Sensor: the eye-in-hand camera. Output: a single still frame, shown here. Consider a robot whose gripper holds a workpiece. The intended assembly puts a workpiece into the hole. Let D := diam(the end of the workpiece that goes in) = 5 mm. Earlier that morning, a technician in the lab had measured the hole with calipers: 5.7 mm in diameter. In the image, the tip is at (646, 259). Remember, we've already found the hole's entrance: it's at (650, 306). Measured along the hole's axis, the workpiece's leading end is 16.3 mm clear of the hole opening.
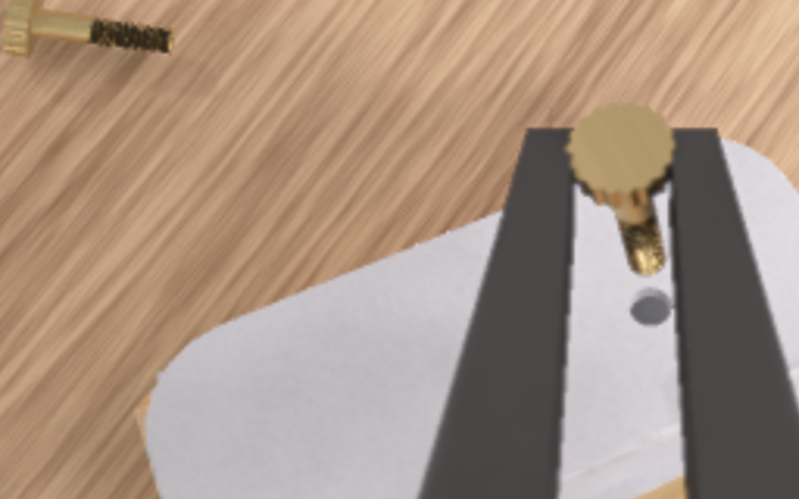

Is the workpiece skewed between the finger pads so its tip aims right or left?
Right
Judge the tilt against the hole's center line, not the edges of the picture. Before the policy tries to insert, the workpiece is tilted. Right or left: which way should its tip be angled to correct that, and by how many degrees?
Left, 7 degrees
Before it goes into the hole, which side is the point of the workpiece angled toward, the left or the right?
It's angled toward the right.
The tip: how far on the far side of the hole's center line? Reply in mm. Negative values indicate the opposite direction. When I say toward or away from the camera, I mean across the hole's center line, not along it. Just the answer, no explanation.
-2
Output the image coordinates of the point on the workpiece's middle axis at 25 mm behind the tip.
(621, 151)
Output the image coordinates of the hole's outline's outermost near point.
(649, 326)
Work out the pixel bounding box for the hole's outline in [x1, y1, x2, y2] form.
[629, 287, 671, 326]
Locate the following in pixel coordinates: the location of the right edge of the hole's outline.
(671, 307)
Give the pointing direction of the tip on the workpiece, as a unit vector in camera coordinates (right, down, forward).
[0.12, 0.61, 0.78]
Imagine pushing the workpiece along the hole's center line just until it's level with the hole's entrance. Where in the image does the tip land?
(645, 319)
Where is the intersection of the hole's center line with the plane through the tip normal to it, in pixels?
(652, 246)
